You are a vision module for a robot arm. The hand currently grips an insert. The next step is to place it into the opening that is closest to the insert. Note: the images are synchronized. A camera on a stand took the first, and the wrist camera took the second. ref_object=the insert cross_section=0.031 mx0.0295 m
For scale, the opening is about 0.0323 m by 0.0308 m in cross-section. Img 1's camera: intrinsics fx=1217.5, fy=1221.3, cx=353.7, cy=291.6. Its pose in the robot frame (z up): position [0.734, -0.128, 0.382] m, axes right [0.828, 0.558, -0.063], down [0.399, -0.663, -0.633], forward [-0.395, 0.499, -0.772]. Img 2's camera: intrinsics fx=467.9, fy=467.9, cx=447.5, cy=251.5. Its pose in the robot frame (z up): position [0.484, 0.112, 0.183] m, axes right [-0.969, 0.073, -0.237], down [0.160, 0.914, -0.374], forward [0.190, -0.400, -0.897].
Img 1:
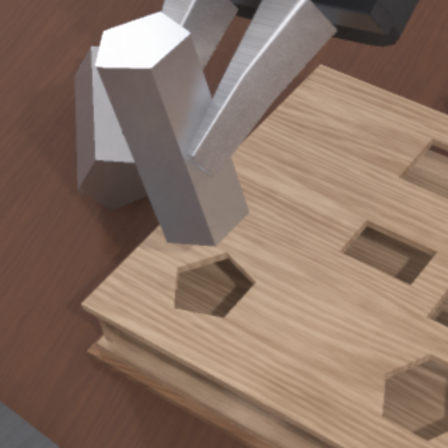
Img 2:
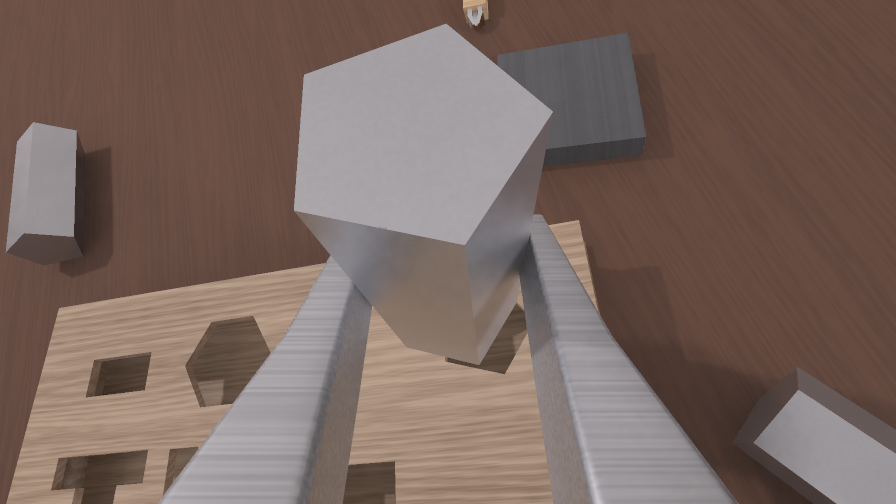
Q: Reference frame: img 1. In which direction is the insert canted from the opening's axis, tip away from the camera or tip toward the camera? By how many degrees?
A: toward, 7 degrees
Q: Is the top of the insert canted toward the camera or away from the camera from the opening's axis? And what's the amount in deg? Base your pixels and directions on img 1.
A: away, 7 degrees
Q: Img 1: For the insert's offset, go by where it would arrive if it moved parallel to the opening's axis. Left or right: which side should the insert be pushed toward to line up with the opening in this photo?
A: left
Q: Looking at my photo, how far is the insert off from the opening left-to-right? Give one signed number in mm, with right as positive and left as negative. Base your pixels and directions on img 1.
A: +3.3 mm
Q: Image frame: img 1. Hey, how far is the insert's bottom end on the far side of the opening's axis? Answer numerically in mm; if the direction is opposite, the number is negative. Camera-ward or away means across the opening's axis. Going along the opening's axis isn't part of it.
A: 0.5
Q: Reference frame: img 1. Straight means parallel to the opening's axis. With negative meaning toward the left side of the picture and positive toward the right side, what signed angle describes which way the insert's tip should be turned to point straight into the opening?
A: -6°
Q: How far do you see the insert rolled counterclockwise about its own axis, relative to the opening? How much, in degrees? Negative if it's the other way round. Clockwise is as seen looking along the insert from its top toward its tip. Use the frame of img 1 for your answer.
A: -1
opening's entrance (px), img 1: (211, 285)
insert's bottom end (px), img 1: (205, 219)
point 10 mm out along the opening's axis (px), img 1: (207, 268)
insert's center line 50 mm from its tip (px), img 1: (163, 106)
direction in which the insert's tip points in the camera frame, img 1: [0.19, 0.69, 0.69]
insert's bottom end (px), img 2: (454, 307)
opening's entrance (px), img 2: (483, 326)
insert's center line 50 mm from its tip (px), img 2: (434, 223)
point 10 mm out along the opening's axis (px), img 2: (477, 319)
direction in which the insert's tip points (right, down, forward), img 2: [0.08, 0.38, 0.92]
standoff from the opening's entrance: 35.1 mm
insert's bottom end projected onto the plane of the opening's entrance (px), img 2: (478, 335)
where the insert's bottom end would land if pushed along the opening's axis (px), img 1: (219, 282)
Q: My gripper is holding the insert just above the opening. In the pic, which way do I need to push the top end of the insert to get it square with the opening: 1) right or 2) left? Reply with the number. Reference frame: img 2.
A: 2
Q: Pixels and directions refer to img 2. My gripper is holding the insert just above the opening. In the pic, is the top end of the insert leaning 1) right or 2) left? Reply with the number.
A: 1
